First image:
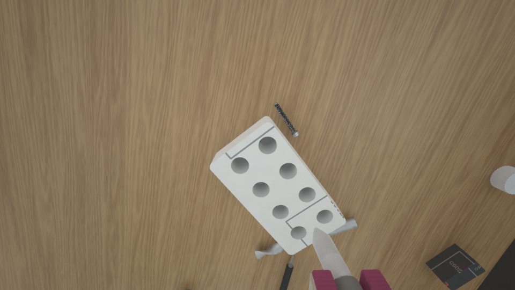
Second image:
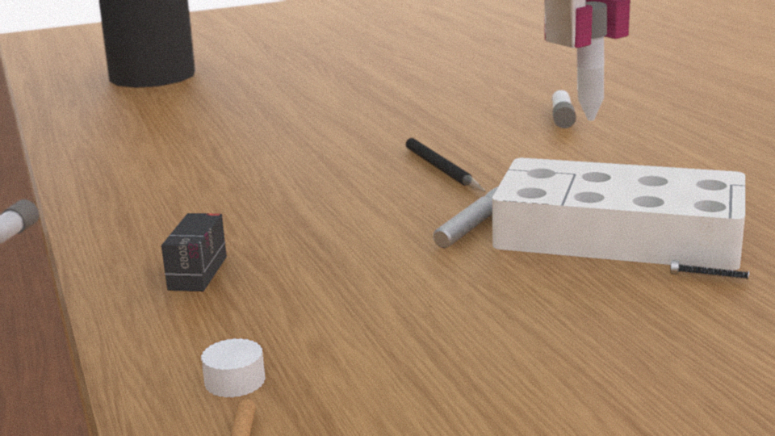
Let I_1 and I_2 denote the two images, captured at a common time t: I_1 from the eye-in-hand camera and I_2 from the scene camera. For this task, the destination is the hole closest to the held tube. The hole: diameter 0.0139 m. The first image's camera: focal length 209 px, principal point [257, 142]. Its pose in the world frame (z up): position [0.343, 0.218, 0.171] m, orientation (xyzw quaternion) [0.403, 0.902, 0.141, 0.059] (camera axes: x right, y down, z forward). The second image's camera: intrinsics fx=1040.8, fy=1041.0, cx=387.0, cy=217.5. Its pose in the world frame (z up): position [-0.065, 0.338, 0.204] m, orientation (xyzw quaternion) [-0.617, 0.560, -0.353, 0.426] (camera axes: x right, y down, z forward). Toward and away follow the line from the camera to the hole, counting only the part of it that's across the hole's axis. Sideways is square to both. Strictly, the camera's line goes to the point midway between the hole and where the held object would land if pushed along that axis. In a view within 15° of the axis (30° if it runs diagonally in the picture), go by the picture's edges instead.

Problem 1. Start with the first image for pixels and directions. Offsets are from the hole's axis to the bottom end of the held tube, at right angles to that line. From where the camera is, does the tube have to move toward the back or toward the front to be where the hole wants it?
front
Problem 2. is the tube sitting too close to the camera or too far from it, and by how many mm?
too far from the camera, 1.8 mm
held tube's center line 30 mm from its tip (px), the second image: [590, 54]
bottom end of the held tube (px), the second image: [590, 119]
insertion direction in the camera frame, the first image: [-0.01, -0.30, 0.95]
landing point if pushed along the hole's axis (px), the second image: [588, 194]
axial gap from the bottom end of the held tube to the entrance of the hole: 0.0357 m
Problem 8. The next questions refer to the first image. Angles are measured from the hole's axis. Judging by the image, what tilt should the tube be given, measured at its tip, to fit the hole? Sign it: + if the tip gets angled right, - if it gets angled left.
4°
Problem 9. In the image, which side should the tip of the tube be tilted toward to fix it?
Right
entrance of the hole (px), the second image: [589, 197]
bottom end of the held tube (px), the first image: [315, 229]
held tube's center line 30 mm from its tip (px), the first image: [335, 269]
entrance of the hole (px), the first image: [307, 194]
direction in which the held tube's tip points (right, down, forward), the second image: [0.09, 0.90, 0.43]
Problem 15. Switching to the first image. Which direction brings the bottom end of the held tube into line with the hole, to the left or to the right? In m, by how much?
right, 0.0035 m
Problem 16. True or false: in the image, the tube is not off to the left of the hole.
False
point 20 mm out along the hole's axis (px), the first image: [313, 210]
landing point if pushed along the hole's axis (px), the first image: [303, 198]
